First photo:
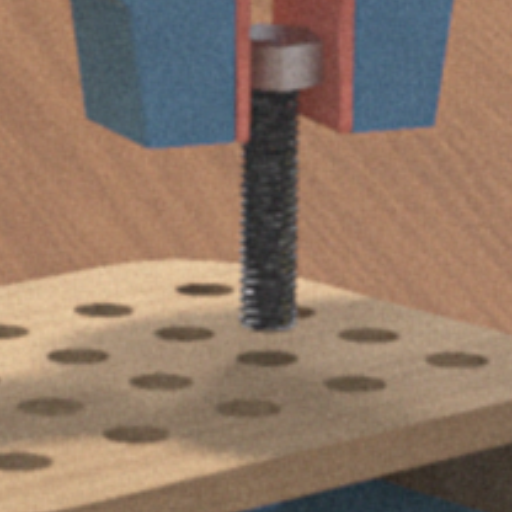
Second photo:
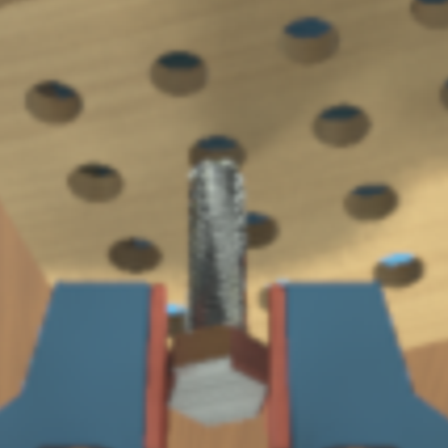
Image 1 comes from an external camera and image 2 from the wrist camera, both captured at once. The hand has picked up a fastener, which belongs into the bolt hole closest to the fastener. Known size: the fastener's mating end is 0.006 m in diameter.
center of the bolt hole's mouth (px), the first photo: [267, 358]
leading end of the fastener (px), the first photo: [267, 326]
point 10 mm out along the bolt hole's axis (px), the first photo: [268, 260]
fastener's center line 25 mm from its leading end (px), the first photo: [270, 77]
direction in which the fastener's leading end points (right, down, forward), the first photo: [-0.01, 0.97, 0.23]
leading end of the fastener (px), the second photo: [216, 177]
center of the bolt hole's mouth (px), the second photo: [216, 156]
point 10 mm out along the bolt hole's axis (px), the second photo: [216, 223]
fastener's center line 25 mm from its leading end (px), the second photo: [217, 360]
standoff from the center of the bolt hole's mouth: 3.3 mm
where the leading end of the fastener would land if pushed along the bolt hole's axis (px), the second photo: [216, 156]
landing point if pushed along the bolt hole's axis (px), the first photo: [267, 358]

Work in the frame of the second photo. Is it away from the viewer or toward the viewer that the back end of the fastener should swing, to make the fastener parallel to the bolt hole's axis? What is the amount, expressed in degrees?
0°
